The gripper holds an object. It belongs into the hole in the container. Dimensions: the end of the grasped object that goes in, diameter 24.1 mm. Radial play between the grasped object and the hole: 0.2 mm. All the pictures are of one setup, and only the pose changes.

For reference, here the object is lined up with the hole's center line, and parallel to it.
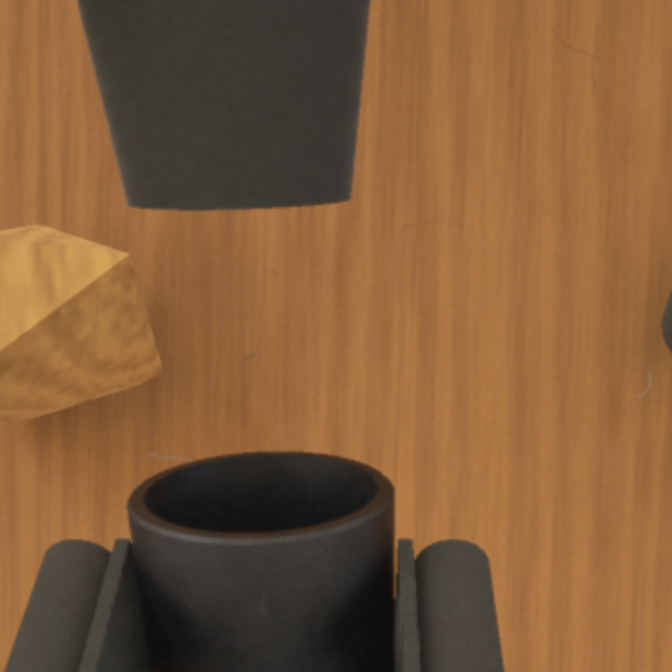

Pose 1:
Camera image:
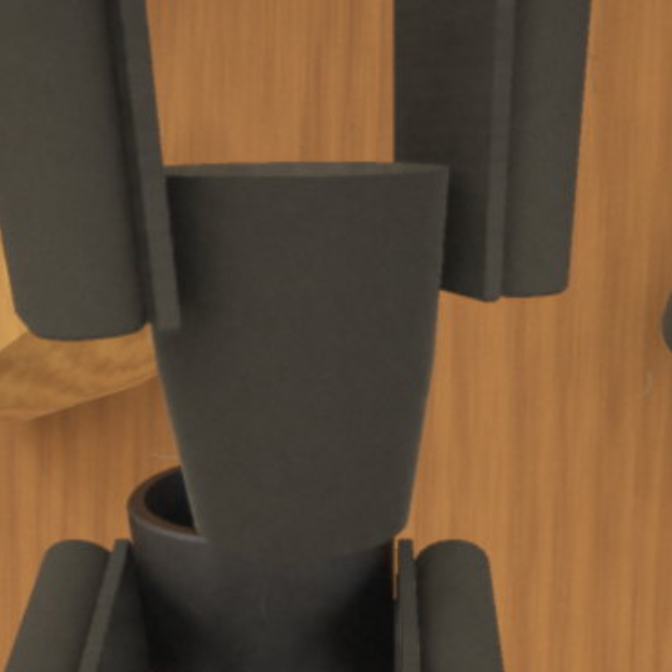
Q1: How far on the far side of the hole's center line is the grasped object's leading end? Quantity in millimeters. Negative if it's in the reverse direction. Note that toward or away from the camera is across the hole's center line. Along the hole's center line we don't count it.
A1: -11

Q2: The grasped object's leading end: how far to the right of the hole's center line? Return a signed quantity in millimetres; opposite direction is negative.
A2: 4

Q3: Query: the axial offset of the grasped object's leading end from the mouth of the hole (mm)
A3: 1

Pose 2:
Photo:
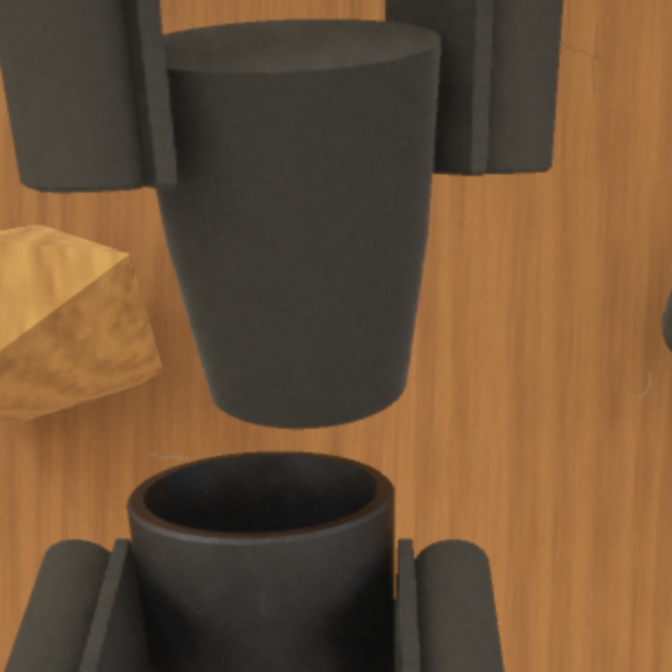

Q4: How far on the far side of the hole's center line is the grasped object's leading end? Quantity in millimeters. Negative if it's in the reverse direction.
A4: 2

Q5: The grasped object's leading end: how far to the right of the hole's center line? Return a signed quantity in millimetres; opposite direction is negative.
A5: 5

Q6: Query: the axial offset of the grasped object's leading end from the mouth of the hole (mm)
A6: 10

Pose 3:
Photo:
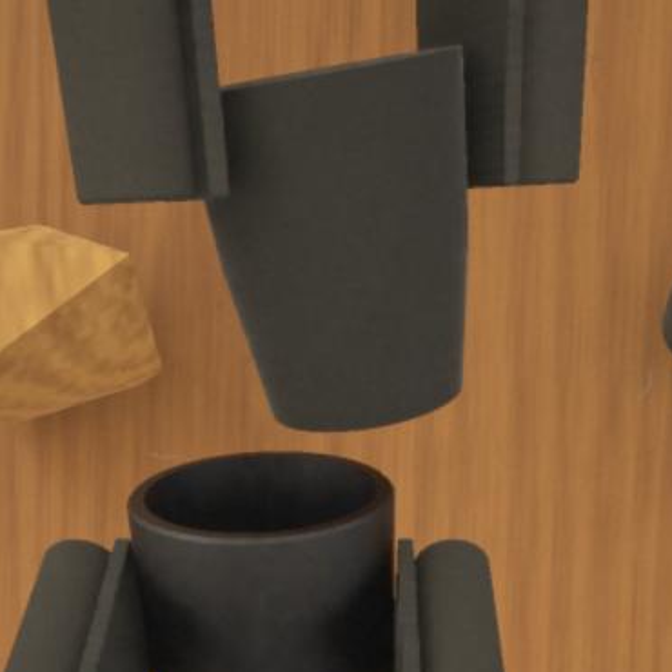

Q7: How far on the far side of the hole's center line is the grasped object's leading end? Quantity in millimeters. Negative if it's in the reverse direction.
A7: 4

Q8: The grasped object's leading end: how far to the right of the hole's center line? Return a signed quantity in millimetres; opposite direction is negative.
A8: 11

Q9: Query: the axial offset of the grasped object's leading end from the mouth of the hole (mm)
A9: 8

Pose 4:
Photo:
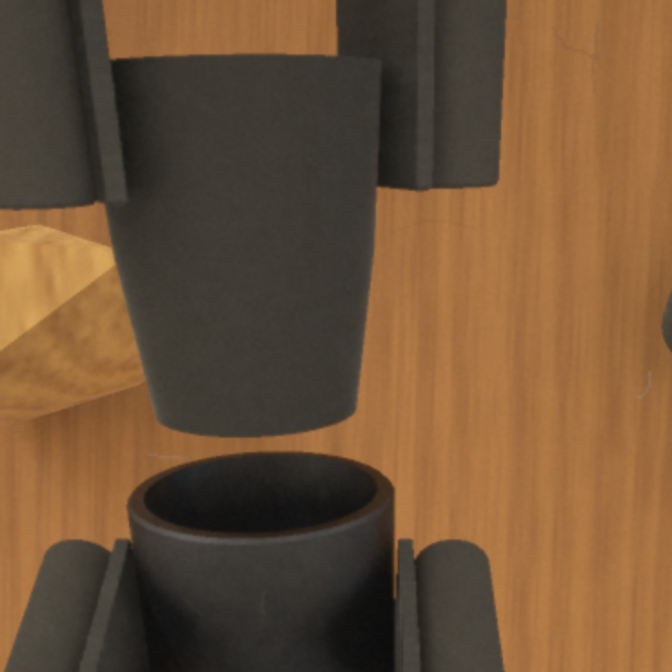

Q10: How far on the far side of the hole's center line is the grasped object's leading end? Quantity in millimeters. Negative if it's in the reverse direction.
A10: 0

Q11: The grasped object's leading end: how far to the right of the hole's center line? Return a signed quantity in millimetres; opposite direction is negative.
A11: 0

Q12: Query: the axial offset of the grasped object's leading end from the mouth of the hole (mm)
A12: 9

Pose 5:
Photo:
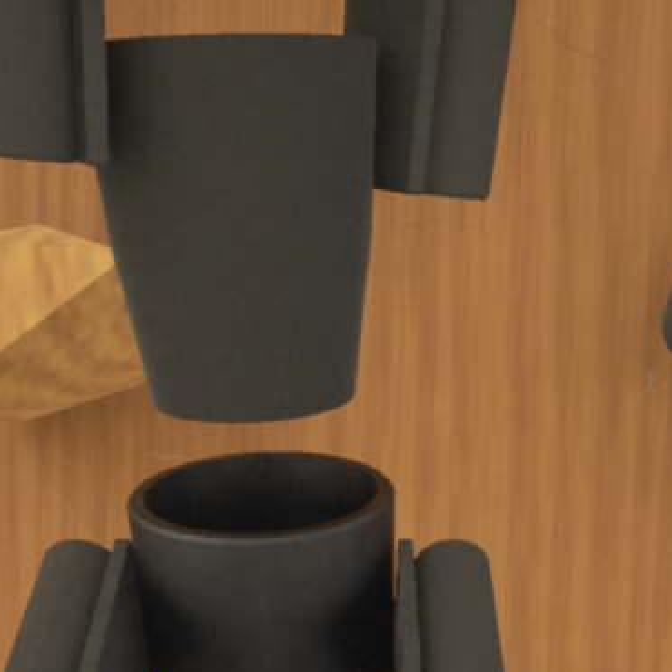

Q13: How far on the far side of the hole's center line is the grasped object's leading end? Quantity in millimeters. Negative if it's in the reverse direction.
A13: 0

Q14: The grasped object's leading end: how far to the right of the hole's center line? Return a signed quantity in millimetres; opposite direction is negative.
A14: 0

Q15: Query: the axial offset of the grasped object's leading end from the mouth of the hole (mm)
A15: 10
